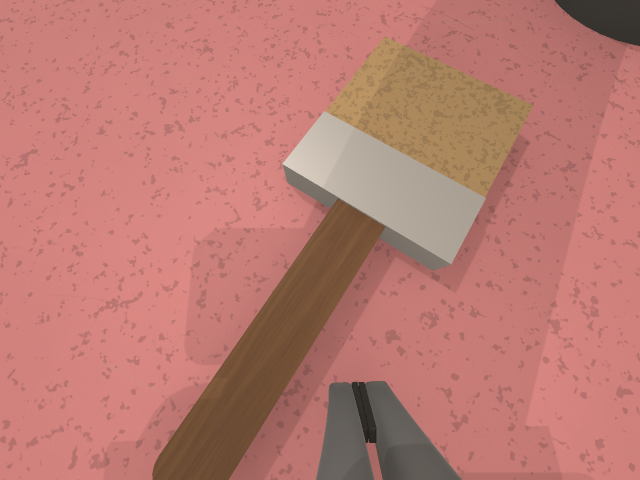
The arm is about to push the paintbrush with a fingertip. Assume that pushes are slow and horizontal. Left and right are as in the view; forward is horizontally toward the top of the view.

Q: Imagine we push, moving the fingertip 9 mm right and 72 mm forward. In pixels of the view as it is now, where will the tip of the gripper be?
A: (373, 170)

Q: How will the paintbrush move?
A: It slides along with almost no turn.

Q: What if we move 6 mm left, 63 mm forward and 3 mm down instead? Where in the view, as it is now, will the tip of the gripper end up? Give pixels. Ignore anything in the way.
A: (333, 195)
